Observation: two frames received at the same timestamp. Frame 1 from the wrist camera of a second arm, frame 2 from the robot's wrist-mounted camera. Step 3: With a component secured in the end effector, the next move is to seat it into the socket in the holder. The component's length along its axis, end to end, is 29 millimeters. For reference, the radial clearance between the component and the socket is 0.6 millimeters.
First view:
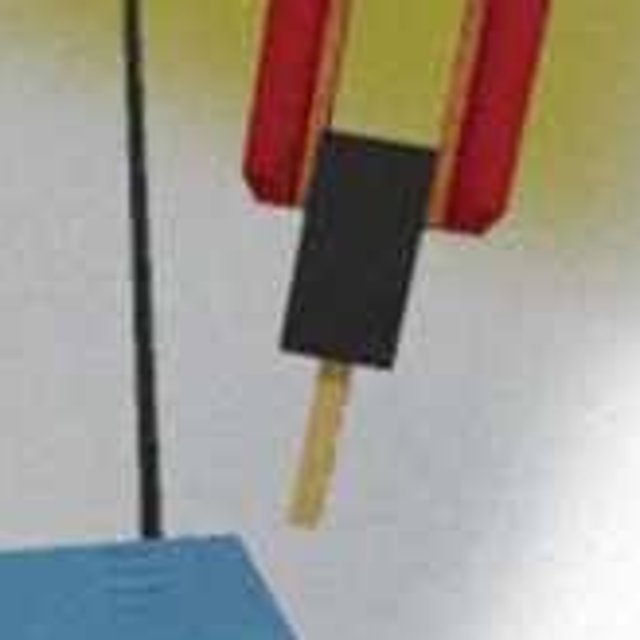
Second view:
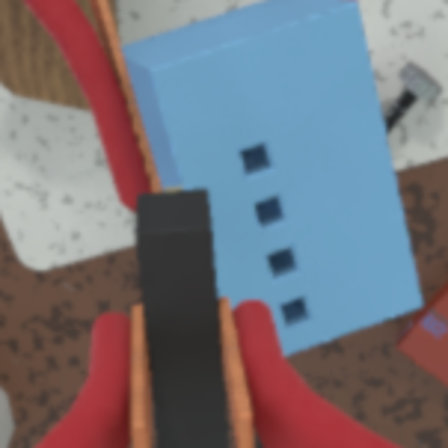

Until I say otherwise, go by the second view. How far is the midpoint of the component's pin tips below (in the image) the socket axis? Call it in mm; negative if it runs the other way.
4
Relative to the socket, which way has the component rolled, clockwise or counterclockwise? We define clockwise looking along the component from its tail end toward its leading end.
Clockwise
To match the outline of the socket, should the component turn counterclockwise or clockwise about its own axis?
Counterclockwise
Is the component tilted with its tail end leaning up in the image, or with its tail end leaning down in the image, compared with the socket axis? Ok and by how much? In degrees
5 degrees down
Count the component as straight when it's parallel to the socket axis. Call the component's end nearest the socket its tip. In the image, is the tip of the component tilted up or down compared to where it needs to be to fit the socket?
up
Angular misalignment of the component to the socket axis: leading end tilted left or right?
Right
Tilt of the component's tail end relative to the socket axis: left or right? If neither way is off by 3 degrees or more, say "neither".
Left
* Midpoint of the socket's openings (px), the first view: (134, 577)
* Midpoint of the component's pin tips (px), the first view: (308, 509)
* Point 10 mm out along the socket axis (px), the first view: (127, 463)
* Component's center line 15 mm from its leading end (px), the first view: (345, 332)
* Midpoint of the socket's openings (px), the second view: (276, 238)
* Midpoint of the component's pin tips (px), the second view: (181, 277)
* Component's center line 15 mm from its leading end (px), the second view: (183, 317)
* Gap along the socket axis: 5 mm
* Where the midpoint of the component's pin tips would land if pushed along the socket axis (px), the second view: (173, 268)
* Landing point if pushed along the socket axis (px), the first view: (309, 566)
